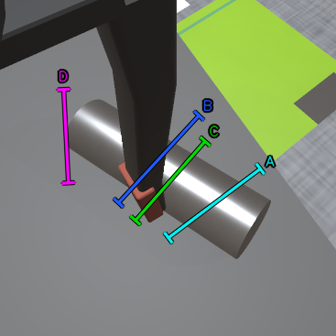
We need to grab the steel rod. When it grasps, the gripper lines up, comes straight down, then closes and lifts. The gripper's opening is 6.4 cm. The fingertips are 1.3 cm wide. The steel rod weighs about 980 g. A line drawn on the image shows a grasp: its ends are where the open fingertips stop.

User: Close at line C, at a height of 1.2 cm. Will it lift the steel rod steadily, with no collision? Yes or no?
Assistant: Yes
